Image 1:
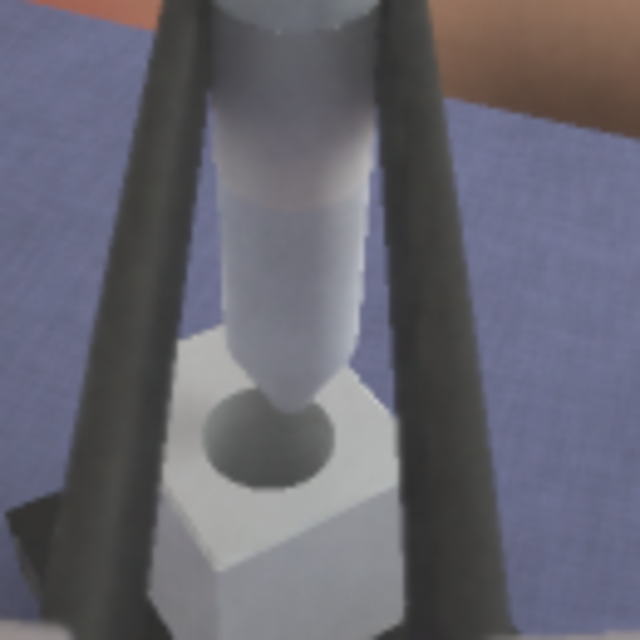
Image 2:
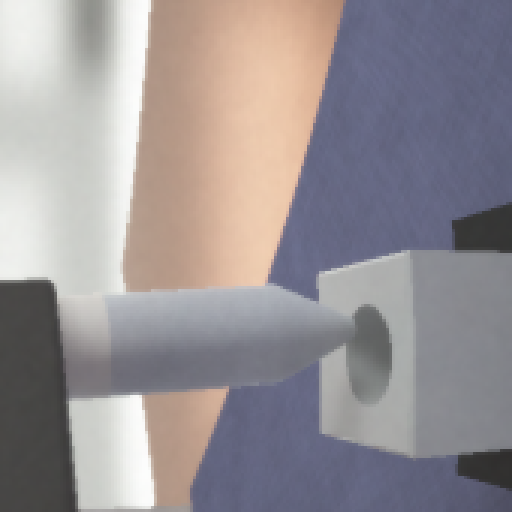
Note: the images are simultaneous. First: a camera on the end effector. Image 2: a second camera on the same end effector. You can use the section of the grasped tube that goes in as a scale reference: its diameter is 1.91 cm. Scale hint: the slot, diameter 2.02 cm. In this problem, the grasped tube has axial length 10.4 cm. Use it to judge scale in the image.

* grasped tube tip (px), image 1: [290, 401]
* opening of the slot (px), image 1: [268, 436]
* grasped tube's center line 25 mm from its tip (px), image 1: [291, 296]
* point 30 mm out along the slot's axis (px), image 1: [270, 302]
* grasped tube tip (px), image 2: [350, 328]
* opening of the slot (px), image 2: [367, 355]
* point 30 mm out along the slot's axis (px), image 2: [227, 359]
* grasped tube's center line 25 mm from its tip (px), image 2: [238, 336]
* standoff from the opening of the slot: 2.4 mm
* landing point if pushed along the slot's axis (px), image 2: [361, 328]
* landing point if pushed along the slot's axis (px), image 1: [289, 411]
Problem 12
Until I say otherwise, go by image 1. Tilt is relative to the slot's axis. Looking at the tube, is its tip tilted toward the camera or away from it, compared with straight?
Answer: away
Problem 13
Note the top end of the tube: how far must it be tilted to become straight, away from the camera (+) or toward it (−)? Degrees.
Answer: 3.2°
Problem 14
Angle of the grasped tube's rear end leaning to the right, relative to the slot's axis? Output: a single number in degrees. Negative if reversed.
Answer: -0.9
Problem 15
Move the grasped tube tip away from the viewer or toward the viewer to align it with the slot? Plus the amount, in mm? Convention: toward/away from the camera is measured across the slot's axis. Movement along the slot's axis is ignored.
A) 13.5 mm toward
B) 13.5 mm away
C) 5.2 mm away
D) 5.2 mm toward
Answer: D
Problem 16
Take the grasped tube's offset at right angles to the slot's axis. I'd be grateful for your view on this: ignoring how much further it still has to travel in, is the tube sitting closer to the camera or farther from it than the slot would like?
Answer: farther
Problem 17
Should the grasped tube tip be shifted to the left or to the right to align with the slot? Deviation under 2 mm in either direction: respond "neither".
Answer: left
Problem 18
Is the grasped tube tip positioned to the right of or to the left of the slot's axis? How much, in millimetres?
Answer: 3.1 mm right
